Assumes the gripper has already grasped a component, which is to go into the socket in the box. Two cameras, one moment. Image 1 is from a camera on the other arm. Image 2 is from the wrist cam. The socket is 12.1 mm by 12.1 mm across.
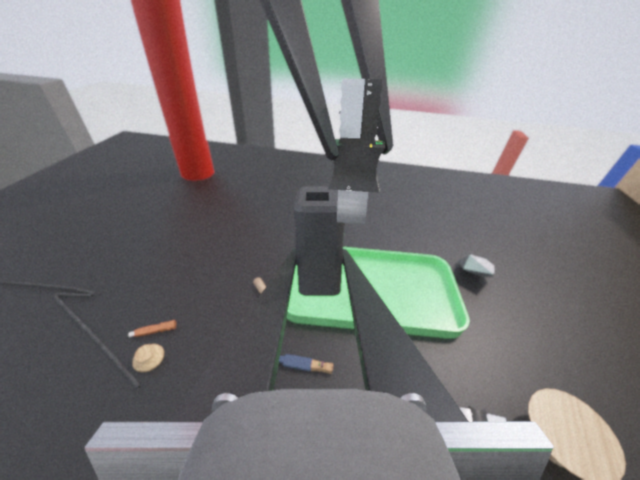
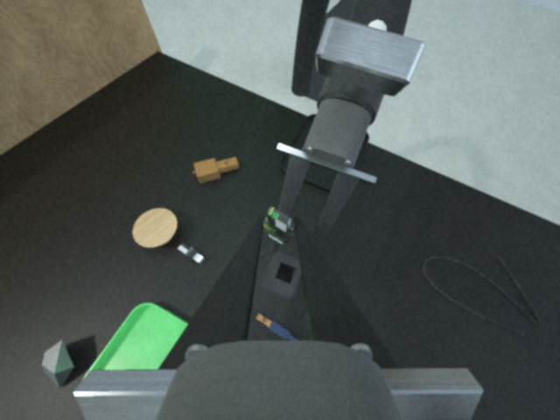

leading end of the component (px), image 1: [351, 217]
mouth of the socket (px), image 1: [317, 196]
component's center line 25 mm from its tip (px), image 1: [356, 158]
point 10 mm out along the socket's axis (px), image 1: [317, 177]
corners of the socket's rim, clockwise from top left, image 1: [306, 192], [328, 192], [329, 201], [304, 201]
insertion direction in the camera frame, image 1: [0.00, 0.86, 0.51]
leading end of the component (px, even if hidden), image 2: [279, 233]
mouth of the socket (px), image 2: [285, 272]
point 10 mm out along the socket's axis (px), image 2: [286, 272]
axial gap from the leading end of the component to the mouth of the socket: 0.2 mm
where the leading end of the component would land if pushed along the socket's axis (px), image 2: [279, 234]
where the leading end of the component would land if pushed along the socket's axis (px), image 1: [351, 218]

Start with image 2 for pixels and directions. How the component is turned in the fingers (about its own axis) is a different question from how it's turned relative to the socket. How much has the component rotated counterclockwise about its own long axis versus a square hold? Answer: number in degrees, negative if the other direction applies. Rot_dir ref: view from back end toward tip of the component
-31.6

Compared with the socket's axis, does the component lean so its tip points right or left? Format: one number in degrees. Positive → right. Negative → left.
0.5

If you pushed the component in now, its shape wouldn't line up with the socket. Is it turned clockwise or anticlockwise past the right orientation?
It's turned clockwise past it.

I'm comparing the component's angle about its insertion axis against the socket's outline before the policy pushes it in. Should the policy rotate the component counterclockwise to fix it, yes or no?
Yes.

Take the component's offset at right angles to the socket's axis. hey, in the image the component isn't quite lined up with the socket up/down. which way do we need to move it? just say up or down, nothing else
down

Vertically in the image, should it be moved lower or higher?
Lower

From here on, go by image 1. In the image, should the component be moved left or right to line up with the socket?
Left

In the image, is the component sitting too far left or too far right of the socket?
Right
